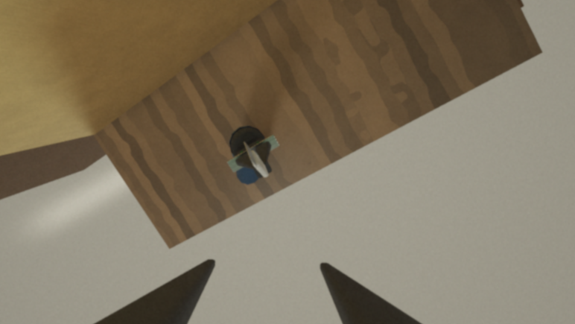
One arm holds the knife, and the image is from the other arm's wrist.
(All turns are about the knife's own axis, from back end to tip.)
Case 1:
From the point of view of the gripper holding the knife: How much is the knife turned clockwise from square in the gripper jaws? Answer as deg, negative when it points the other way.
-8.9
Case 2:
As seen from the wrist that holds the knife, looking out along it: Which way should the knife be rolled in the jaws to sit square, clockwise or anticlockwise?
Clockwise
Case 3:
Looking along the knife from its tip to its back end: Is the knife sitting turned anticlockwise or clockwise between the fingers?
Clockwise
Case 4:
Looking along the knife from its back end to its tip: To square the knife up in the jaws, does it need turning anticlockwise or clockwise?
Clockwise
